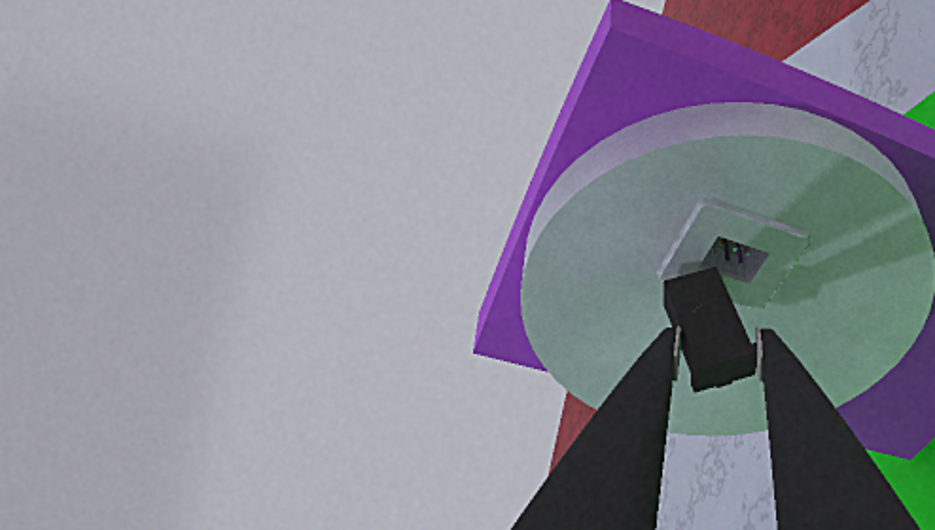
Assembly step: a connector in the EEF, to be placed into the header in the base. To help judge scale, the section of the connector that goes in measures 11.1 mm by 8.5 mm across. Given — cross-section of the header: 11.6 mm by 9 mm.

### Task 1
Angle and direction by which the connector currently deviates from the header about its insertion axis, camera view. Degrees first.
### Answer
25.8° counterclockwise
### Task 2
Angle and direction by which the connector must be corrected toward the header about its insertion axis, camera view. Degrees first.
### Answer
25.8° clockwise
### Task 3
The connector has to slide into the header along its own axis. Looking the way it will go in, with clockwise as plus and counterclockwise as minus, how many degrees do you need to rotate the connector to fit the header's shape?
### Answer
+25.8°
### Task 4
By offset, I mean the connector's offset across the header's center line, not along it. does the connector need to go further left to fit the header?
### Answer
no
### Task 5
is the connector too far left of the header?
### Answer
yes
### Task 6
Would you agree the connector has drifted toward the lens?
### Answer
No
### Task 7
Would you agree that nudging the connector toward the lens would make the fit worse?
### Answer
No
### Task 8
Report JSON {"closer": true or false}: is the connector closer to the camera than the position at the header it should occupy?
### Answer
{"closer": false}
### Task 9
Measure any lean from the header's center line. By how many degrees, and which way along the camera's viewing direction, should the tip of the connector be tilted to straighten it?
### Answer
12.9° away from the camera
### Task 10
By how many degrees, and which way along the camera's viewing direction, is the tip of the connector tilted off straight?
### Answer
12.9° toward the camera
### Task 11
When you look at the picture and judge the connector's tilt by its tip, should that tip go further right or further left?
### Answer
The tip should go further right.
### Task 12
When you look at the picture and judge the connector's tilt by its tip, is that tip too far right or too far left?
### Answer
The tip is too far left.
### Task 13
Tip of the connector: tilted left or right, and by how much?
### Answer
Left by 15.1°
